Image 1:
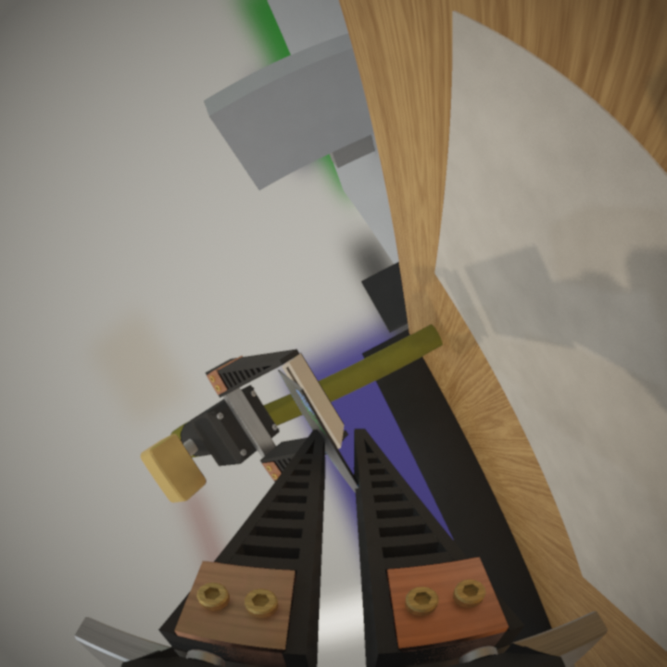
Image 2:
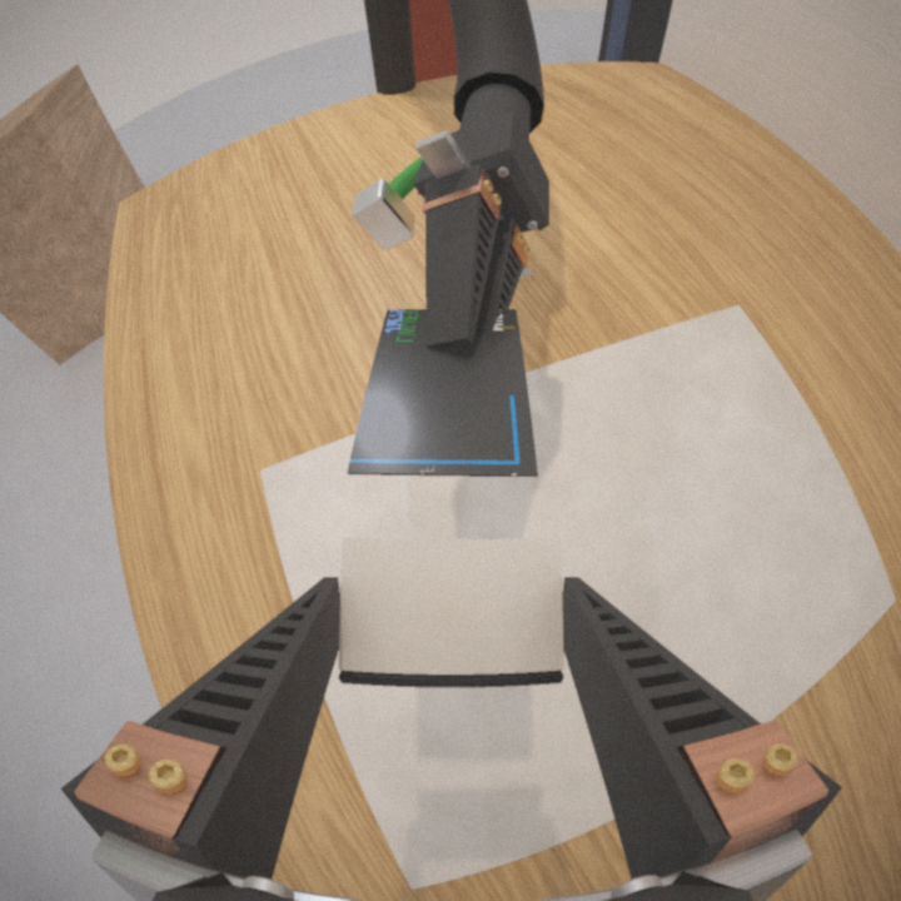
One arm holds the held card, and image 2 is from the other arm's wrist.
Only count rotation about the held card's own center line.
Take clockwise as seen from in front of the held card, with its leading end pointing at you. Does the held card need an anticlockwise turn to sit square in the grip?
yes

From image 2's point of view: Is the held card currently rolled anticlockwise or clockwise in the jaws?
clockwise

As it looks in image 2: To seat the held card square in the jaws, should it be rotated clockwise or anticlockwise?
anticlockwise

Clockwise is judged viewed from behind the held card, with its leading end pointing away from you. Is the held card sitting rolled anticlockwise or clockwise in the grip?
anticlockwise
